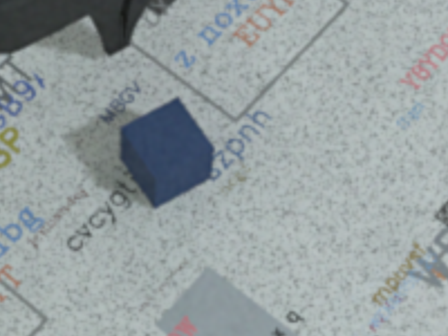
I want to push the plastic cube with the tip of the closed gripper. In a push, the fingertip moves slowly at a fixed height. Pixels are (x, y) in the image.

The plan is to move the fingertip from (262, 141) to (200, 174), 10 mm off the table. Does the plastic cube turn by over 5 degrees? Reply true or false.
true

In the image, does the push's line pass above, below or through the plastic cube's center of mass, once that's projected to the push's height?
Below it
